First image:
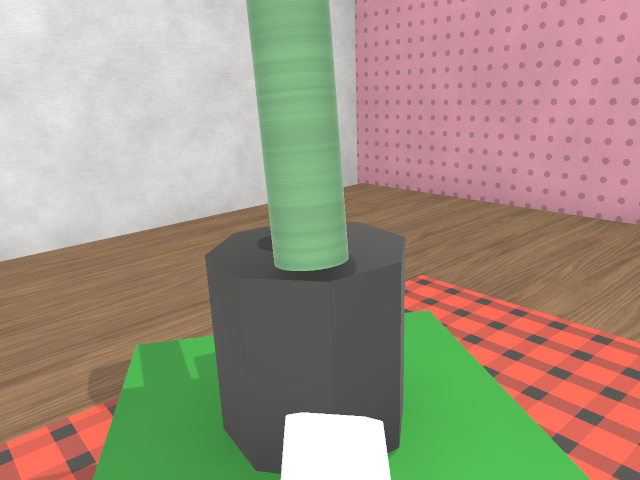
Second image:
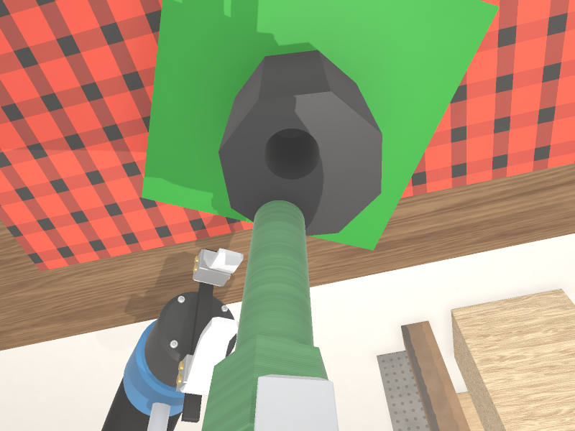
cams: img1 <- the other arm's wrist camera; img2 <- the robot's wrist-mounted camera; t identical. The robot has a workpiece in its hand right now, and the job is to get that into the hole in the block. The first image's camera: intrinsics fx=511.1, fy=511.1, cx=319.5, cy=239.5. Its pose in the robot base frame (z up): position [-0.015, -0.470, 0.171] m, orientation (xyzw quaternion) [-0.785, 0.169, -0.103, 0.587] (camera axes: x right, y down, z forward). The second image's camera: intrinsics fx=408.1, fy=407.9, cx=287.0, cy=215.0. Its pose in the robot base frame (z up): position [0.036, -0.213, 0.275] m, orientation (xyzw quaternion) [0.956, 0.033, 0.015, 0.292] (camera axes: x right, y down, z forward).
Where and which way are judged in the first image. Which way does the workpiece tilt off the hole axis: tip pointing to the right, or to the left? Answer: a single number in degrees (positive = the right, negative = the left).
3
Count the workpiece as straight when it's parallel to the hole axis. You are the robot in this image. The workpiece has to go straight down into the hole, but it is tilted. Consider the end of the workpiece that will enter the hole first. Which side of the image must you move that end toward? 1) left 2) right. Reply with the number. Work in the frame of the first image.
1
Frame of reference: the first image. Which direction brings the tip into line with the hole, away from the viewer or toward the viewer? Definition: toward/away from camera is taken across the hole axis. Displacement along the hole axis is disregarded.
away
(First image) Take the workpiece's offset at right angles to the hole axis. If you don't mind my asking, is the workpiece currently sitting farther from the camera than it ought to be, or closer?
closer
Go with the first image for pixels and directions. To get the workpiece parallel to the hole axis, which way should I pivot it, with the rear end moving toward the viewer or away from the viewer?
toward
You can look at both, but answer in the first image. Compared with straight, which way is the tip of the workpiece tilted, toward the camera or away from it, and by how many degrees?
Toward the camera, 5°
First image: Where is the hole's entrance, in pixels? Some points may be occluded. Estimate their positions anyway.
(287, 242)
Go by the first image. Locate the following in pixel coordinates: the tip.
(311, 260)
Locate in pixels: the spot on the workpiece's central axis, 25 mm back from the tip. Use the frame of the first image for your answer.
(304, 183)
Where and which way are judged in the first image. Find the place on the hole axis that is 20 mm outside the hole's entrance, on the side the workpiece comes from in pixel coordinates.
(284, 191)
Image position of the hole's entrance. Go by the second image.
(291, 154)
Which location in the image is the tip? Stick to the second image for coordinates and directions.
(279, 222)
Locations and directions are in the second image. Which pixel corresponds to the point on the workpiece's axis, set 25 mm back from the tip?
(278, 252)
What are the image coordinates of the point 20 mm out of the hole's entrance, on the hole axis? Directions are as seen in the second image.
(292, 177)
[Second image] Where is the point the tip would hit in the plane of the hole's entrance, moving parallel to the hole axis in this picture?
(279, 218)
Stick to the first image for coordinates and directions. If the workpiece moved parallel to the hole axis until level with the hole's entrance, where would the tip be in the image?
(311, 270)
